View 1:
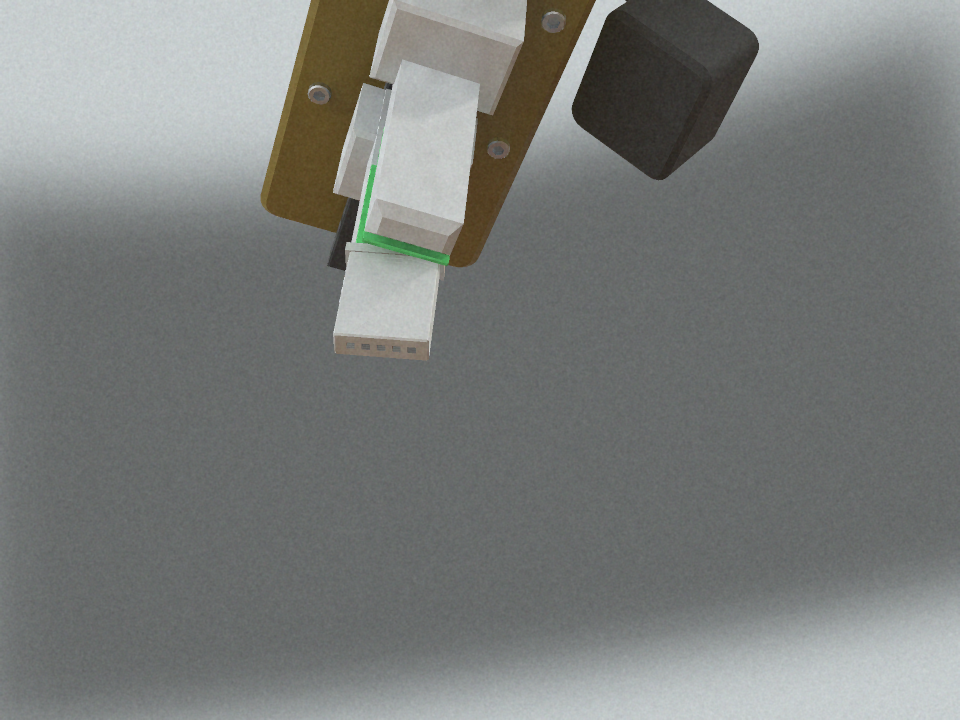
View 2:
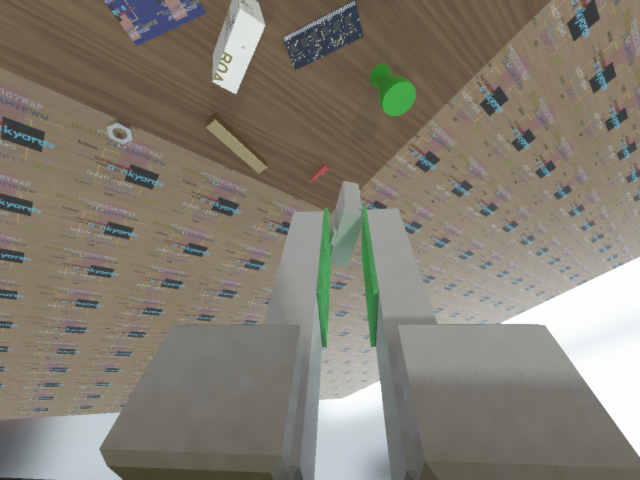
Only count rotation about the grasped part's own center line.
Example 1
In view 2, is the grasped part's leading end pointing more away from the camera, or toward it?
away
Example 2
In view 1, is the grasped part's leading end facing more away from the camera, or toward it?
toward
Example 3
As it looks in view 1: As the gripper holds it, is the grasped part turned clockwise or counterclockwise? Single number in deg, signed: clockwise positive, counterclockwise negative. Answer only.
-16
